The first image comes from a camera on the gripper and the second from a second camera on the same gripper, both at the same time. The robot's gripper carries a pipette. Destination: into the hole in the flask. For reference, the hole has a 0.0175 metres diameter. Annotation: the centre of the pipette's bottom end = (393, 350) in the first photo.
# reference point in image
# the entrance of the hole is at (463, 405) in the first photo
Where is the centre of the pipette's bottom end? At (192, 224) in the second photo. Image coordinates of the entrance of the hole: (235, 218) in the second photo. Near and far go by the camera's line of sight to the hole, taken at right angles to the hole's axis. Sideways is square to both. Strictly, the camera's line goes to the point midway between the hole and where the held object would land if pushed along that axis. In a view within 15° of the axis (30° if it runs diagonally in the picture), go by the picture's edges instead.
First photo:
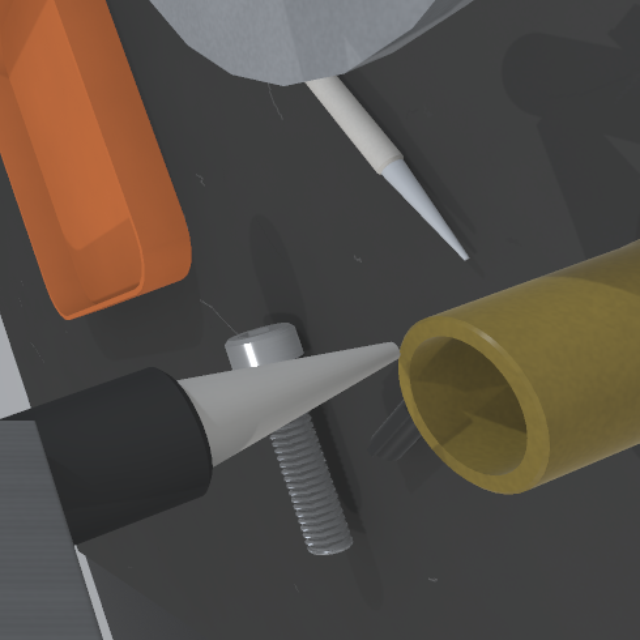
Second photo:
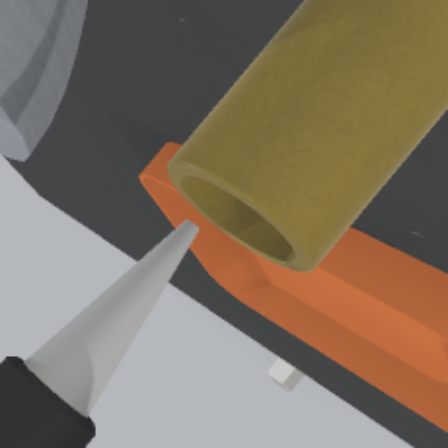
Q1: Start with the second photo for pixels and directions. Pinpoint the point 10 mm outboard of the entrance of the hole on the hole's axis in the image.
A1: (186, 277)
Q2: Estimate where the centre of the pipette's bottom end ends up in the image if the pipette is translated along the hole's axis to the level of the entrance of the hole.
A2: (202, 213)
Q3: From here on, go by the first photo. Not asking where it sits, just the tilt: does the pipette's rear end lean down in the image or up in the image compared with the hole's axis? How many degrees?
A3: 0°
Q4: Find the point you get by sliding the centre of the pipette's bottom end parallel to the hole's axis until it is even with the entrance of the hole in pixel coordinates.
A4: (407, 345)
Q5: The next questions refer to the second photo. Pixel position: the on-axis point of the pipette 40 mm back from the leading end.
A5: (12, 440)
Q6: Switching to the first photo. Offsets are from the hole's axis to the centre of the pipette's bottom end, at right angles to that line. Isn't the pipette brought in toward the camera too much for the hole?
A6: No
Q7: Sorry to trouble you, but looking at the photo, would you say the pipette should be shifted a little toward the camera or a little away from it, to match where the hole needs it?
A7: toward
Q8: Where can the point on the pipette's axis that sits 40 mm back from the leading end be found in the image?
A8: (110, 454)
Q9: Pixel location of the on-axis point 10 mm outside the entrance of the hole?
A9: (393, 432)
